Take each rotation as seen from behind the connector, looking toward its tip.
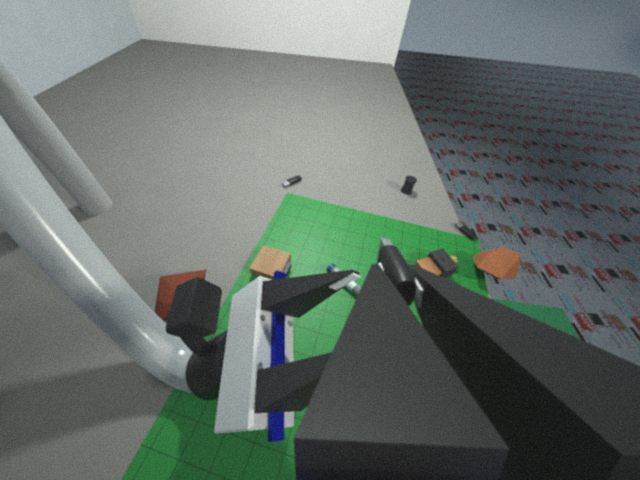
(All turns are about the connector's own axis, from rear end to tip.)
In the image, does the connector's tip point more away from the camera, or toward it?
Away

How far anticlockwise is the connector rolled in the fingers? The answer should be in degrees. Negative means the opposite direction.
-6.5
